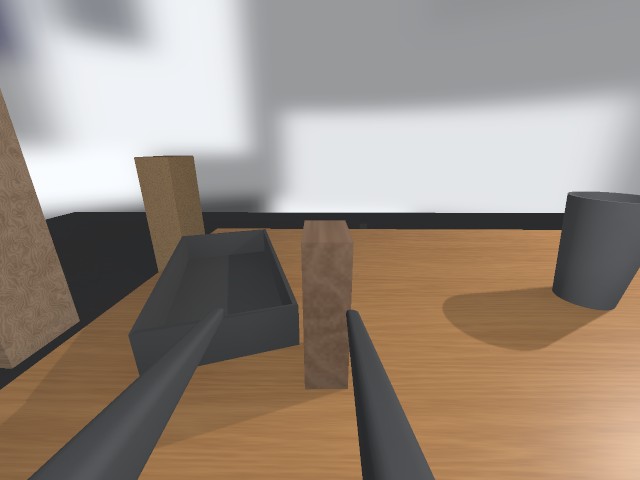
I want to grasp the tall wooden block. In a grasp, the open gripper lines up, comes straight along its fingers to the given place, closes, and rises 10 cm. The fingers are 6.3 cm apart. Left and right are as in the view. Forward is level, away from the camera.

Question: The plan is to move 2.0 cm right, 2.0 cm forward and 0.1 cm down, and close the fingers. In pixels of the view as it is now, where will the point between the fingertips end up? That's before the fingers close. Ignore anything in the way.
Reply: (323, 295)

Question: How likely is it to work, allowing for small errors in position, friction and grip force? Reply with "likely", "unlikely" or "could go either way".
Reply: could go either way

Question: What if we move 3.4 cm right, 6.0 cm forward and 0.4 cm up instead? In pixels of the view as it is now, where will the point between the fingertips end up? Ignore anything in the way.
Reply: (341, 260)

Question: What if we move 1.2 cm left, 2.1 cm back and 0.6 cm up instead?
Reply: (249, 330)
